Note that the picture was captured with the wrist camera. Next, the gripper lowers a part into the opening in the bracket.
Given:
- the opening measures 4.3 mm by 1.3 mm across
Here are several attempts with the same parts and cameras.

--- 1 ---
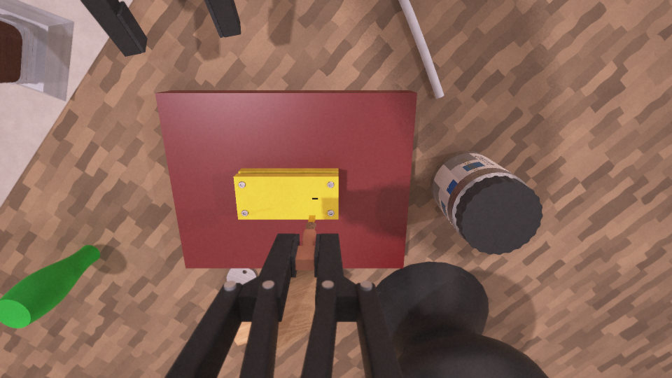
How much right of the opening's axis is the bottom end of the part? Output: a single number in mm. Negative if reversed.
0.0

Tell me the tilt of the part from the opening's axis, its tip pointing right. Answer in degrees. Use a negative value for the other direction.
0.0

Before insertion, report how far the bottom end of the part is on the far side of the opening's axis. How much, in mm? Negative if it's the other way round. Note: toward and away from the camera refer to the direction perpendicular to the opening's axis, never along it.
0.0
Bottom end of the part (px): (312, 215)
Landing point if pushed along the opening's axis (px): (315, 198)

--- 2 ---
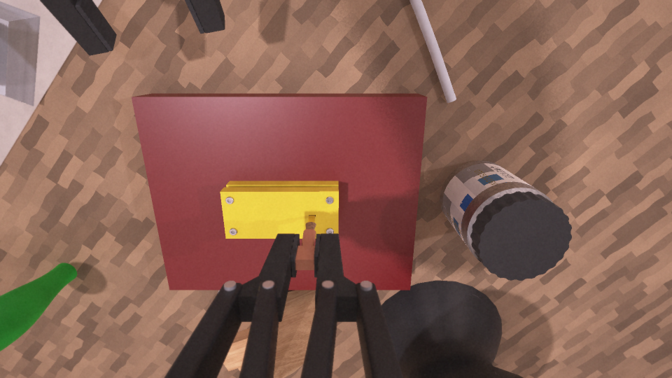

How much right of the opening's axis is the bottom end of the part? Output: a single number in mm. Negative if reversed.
0.0

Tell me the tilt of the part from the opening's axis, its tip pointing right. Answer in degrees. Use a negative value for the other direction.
-0.1

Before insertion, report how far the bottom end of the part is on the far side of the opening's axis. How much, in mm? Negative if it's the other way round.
0.0
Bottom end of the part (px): (312, 215)
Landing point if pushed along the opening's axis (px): (312, 215)

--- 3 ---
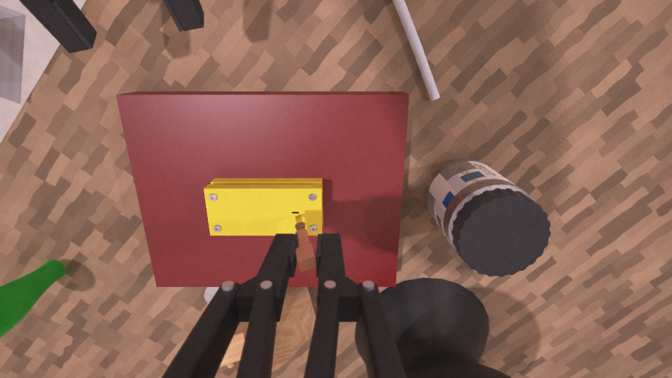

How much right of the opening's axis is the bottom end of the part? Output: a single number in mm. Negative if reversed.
+2.3

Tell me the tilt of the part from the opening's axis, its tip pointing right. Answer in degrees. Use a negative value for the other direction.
-10.1

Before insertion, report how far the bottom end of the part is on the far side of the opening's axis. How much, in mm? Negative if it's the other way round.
+0.7
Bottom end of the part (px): (298, 216)
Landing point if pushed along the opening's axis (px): (298, 214)

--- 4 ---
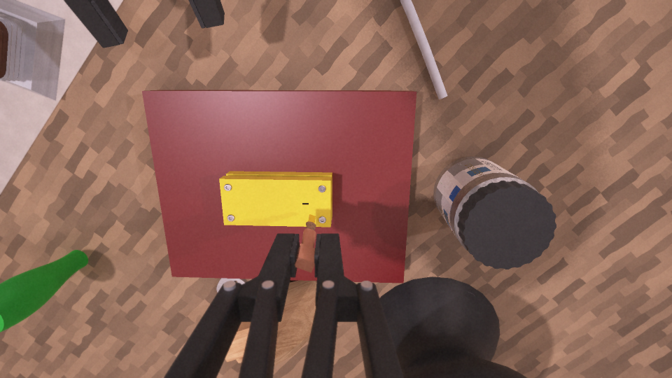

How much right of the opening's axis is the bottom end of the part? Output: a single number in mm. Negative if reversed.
+6.7

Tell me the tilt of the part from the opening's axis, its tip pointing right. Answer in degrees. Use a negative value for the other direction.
-3.4

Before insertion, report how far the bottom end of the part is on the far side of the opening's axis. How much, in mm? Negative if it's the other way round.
+1.7
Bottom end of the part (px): (312, 215)
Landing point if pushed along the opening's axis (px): (314, 209)

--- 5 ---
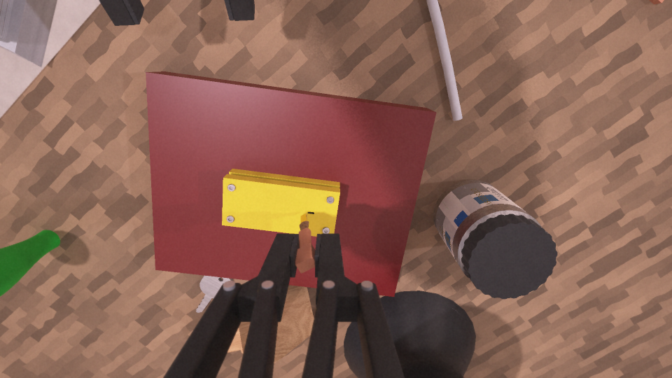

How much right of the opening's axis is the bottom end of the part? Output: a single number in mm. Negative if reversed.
-4.2

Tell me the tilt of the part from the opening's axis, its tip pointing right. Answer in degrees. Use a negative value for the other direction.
-6.5
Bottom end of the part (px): (303, 215)
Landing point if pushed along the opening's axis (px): (304, 212)

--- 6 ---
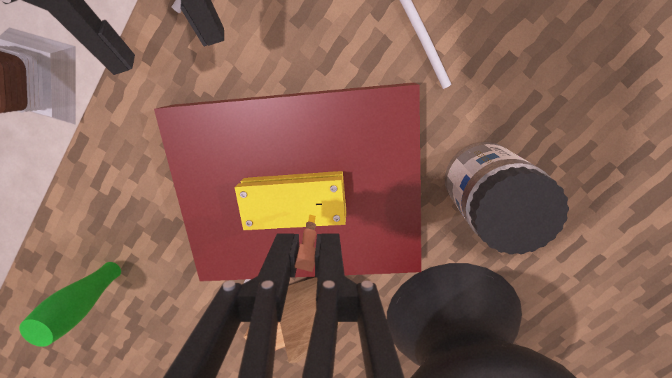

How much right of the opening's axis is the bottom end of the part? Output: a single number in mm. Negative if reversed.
-1.9

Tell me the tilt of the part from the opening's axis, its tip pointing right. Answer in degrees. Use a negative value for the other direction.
-3.7

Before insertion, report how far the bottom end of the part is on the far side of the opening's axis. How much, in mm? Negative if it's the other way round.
+0.8
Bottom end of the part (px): (312, 215)
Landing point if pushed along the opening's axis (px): (315, 204)

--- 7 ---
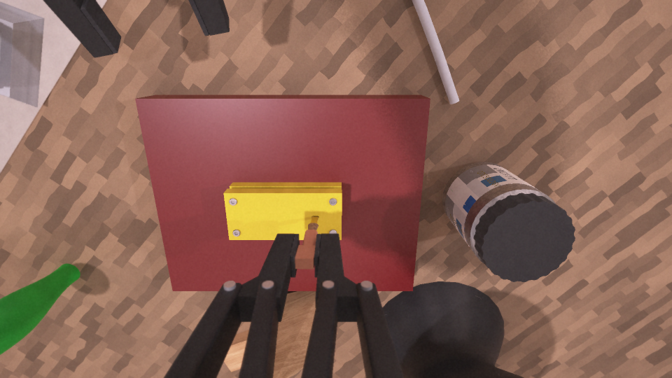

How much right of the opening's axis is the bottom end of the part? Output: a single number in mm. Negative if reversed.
0.0

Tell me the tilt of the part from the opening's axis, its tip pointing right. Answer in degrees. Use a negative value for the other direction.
+2.3

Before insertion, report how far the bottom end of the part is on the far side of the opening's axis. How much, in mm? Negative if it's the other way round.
0.0
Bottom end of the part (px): (315, 217)
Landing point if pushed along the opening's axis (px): (315, 217)
